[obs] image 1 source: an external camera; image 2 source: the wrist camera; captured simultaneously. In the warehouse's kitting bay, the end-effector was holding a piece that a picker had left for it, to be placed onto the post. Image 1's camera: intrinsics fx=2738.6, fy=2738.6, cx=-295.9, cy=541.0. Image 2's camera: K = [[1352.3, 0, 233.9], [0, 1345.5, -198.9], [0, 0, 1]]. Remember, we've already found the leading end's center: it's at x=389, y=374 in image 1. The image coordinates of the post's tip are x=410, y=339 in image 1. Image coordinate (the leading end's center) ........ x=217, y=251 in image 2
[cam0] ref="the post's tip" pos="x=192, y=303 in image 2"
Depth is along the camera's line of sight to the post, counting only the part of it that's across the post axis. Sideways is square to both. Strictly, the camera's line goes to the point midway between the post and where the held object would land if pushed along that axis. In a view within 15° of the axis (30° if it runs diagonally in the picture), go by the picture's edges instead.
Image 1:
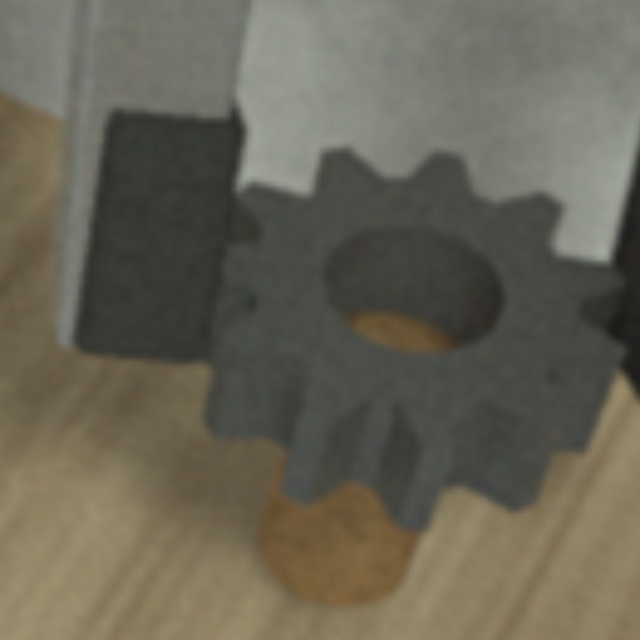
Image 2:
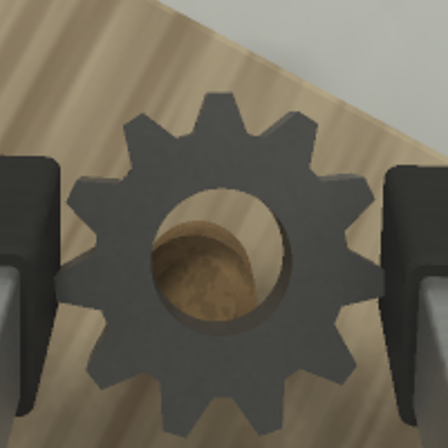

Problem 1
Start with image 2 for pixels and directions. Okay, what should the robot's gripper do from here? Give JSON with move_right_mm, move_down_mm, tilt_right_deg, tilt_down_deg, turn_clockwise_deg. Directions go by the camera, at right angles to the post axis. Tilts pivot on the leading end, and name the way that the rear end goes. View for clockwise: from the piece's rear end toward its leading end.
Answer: {"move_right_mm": -2.2, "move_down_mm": 4.7, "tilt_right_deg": -3, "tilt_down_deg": -1, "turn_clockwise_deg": 0}
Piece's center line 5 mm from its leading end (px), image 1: x=403, y=324
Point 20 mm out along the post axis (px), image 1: x=486, y=133
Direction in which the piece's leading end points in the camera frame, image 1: [0.00, 0.64, 0.77]
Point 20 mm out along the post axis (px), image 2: x=187, y=335
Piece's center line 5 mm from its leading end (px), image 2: x=219, y=257
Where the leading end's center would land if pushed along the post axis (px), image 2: x=217, y=250
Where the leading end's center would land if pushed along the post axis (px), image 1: x=385, y=386
